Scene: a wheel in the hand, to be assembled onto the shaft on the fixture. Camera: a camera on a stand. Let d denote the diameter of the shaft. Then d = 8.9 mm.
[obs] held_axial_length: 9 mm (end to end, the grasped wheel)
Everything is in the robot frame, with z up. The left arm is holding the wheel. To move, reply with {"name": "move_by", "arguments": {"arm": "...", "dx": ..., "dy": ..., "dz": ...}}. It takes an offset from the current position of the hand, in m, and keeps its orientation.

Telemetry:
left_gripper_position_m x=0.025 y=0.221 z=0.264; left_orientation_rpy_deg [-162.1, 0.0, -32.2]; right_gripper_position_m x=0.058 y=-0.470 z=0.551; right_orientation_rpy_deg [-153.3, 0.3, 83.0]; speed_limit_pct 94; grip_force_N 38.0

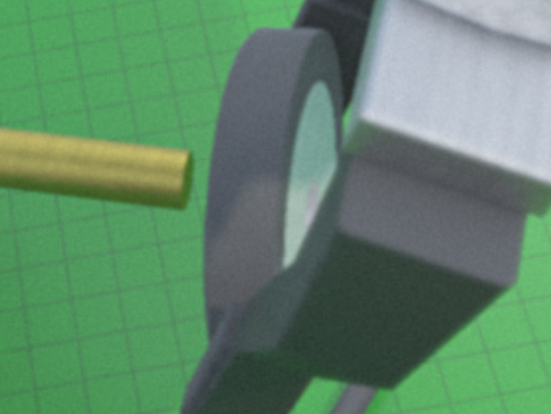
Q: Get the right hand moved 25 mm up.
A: {"name": "move_by", "arguments": {"arm": "right", "dx": 0.000, "dy": 0.000, "dz": 0.025}}
